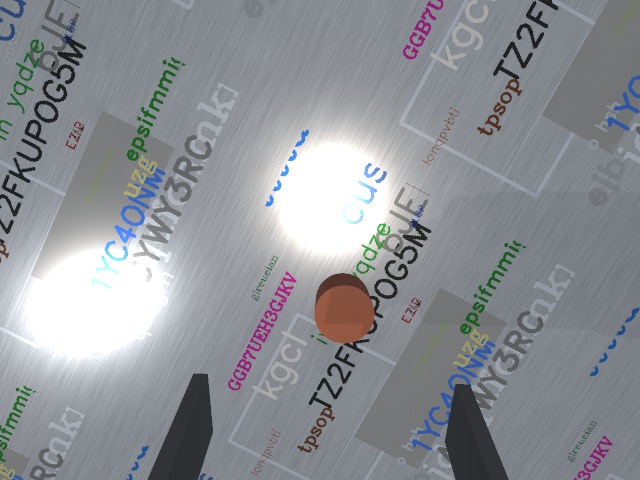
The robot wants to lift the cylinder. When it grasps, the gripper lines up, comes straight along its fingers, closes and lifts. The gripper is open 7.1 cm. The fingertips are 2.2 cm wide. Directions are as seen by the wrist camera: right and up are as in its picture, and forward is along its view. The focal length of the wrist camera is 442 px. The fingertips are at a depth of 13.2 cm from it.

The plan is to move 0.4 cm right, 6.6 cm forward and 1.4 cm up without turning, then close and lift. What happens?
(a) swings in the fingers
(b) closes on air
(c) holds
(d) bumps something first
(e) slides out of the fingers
c

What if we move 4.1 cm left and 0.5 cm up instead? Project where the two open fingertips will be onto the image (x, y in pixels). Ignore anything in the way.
(73, 383) and (309, 393)

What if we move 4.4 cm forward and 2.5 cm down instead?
(238, 423) and (416, 430)
